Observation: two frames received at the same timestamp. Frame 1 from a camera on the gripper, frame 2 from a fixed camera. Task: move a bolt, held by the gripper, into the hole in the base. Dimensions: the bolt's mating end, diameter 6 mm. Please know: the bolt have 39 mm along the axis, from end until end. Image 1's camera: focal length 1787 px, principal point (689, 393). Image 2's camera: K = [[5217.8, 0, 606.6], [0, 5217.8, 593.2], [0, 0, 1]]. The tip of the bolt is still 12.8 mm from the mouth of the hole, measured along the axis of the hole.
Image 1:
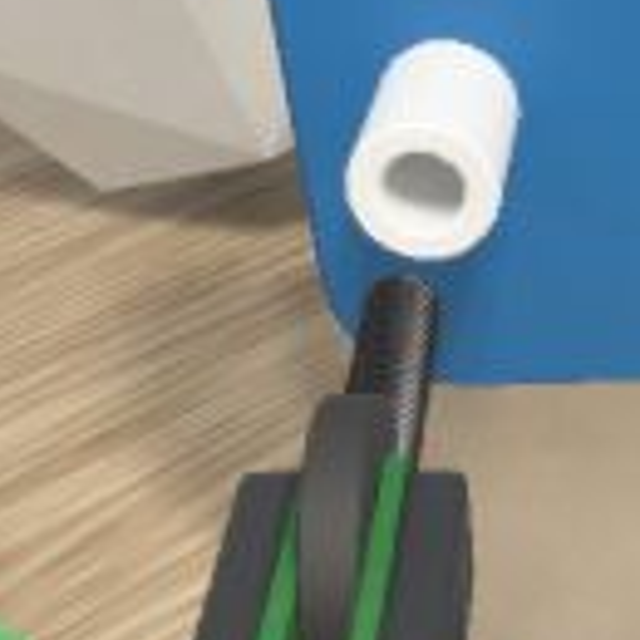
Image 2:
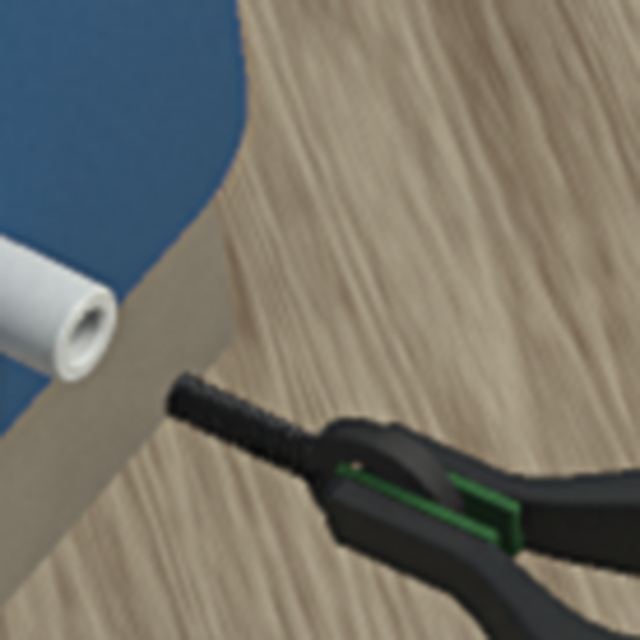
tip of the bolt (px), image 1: (403, 305)
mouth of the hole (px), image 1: (422, 194)
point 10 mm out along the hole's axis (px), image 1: (403, 255)
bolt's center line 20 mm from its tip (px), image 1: (372, 470)
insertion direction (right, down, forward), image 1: [0.02, -0.56, 0.83]
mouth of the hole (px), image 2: (87, 336)
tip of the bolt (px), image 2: (176, 393)
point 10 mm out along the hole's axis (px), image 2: (154, 370)
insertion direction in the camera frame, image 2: [-0.84, -0.42, 0.34]
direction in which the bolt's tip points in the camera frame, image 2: [-0.86, -0.41, 0.29]
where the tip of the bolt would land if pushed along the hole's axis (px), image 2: (89, 350)
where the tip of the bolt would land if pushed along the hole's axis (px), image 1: (427, 223)

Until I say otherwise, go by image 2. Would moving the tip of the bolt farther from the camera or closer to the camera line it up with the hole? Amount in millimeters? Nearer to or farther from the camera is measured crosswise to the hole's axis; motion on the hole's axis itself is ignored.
2.3 mm closer

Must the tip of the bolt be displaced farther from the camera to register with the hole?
no

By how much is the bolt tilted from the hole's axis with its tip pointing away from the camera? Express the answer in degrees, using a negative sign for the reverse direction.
-3

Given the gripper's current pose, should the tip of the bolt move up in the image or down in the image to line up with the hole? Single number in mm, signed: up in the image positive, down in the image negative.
1.4

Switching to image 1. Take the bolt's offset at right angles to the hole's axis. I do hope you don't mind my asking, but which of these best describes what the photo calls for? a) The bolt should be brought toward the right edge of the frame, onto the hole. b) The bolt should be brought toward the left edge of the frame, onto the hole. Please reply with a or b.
b

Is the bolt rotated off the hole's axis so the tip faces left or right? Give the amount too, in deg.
3° left

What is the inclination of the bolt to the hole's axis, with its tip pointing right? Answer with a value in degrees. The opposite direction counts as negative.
-3
